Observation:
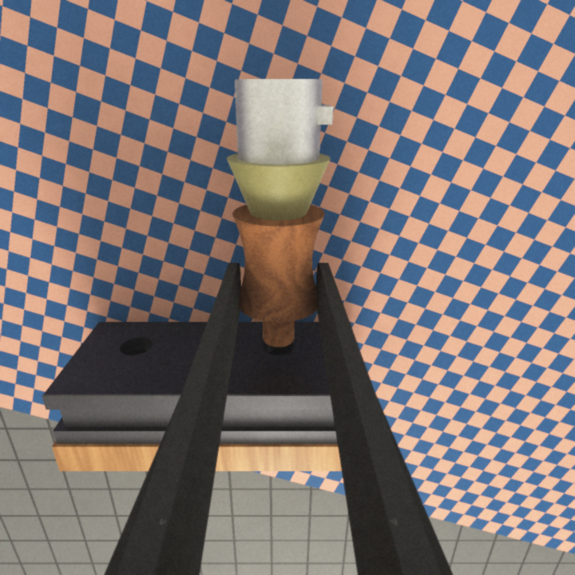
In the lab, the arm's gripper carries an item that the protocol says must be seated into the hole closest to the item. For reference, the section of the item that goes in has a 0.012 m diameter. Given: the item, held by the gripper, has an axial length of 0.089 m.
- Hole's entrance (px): (278, 346)
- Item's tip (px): (278, 338)
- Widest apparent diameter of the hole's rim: 31 px
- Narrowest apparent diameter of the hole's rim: 18 px
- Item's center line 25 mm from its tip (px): (278, 279)
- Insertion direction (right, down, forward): [0.00, 0.90, 0.43]
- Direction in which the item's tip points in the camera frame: [0.00, 0.90, 0.43]
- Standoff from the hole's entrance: 9 mm
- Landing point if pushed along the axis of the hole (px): (278, 357)
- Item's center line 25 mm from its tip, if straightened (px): (278, 279)
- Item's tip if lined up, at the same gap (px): (278, 328)
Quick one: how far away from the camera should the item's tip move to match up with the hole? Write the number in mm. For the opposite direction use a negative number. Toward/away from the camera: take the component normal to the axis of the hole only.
8
